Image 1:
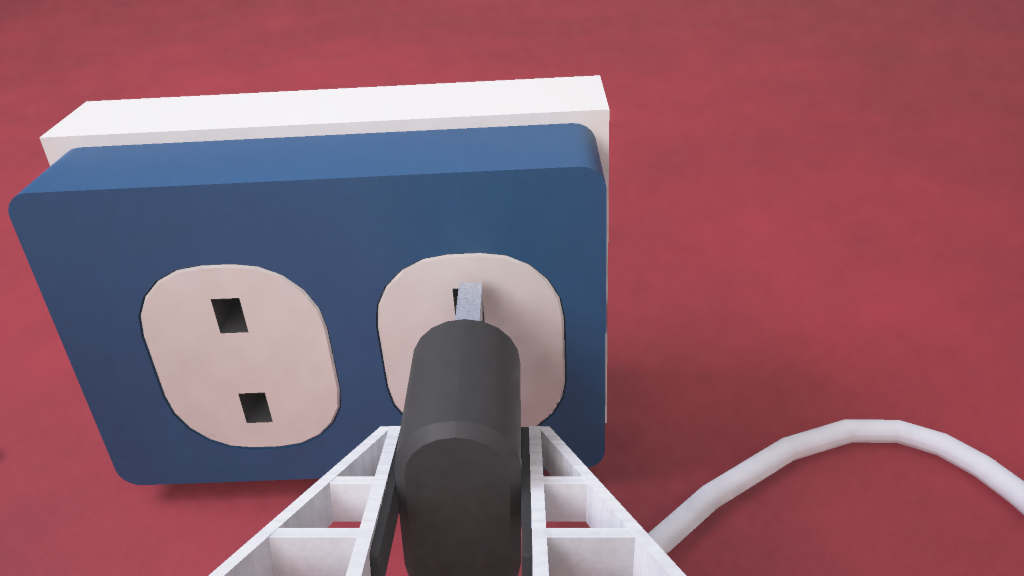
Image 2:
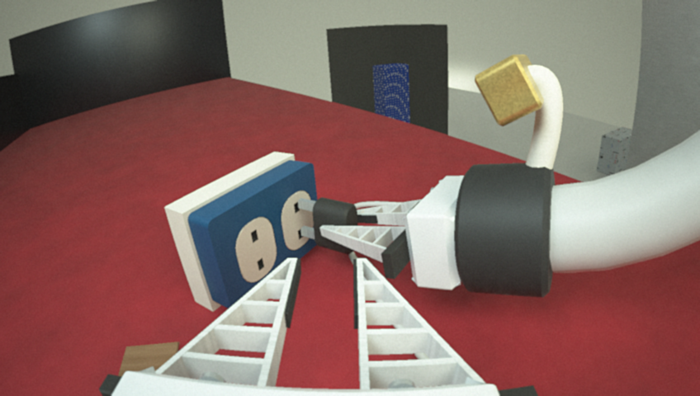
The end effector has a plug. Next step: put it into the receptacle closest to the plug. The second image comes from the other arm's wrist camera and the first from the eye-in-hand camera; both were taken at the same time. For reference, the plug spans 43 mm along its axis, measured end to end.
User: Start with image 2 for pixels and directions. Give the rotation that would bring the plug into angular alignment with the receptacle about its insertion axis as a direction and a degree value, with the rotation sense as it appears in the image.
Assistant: anticlockwise 3 deg
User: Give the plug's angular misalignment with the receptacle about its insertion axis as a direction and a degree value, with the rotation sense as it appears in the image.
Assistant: clockwise 3 deg
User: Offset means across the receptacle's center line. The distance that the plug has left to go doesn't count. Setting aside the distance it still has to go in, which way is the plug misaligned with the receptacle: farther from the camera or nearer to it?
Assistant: Nearer
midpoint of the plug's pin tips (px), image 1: [472, 345]
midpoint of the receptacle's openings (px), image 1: [473, 353]
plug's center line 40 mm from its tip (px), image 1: [461, 509]
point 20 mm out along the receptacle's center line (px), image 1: [468, 423]
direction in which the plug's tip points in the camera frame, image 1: [0.00, -0.54, 0.84]
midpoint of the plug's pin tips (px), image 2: [300, 216]
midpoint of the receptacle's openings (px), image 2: [298, 220]
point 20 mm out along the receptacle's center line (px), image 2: [320, 226]
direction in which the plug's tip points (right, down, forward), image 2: [-0.86, -0.18, 0.49]
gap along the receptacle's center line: 2.4 mm
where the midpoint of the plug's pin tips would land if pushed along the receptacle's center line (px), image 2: [298, 216]
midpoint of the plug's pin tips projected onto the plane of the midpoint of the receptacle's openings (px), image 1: [473, 338]
